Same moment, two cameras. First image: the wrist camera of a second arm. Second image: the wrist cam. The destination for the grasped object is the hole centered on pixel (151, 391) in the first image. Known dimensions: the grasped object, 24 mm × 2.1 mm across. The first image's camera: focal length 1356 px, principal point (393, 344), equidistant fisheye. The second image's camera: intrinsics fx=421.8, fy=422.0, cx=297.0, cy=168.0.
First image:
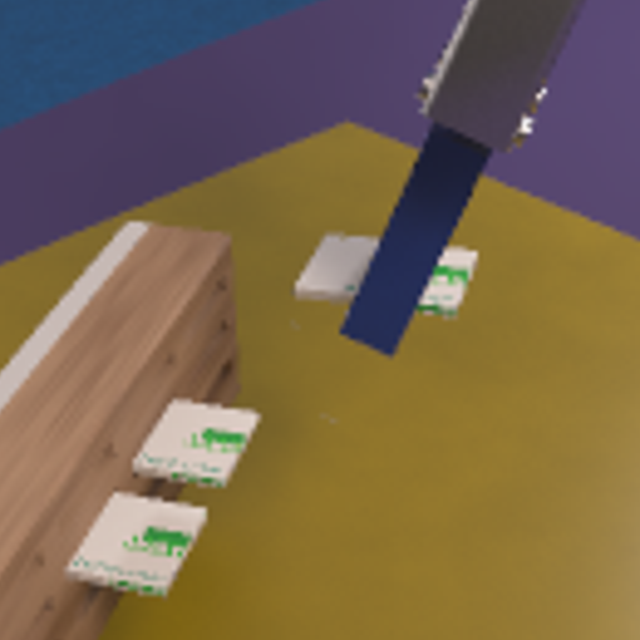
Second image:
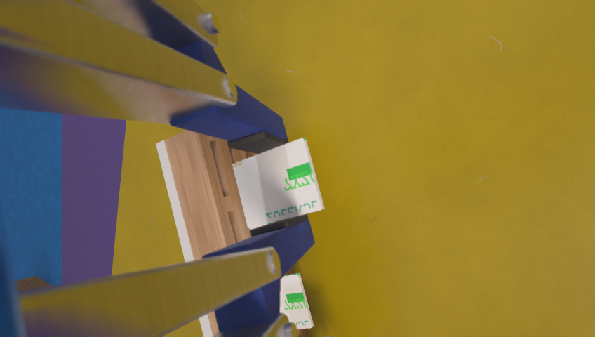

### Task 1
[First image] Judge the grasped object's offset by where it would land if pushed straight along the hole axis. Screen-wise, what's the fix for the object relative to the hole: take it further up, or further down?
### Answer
Take it further down on the screen.
